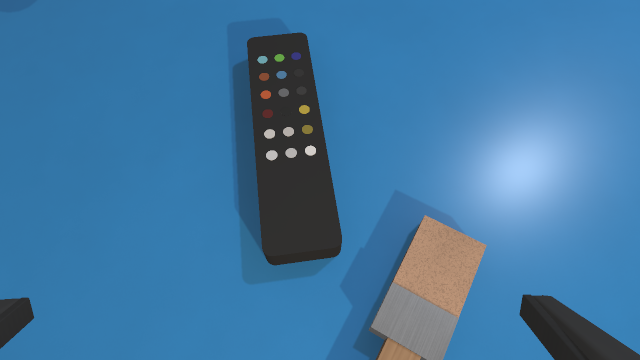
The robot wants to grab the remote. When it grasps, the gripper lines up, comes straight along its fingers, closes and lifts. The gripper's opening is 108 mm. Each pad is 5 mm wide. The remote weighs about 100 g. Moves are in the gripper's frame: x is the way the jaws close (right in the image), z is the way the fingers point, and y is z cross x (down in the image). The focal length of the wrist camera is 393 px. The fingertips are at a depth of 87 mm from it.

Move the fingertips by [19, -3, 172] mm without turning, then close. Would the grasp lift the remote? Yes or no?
Yes

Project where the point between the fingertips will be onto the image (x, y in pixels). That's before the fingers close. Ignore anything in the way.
[334, 139]

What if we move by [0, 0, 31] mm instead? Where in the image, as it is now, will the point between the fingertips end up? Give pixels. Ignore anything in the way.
[287, 242]

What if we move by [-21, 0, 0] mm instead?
[183, 306]

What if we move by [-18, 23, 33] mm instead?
[233, 307]

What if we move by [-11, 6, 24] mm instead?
[248, 272]
